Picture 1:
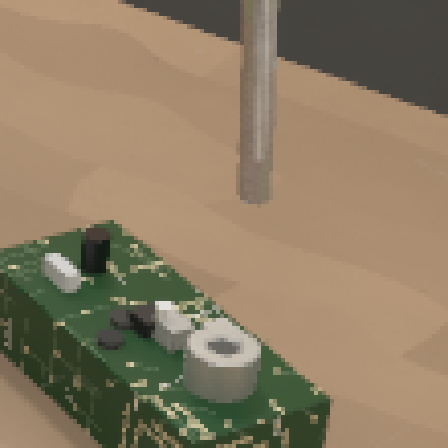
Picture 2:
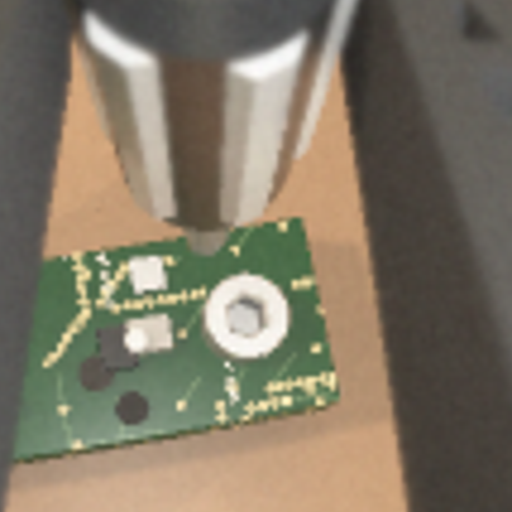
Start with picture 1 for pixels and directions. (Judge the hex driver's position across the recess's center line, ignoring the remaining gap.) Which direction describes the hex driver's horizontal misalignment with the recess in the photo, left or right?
Right

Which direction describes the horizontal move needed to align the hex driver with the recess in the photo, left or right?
Left

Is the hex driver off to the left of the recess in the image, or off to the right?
It's off to the right.

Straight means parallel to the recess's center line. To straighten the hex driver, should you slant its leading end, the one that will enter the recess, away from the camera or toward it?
away

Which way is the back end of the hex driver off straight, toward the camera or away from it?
Away from the camera, by 4°.

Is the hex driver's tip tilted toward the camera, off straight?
Yes.

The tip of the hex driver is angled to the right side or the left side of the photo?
It is angled to the right side.

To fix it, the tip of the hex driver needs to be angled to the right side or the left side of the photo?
It needs to be angled to the left side.

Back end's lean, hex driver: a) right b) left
b

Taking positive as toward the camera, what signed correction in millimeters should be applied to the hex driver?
+13 mm
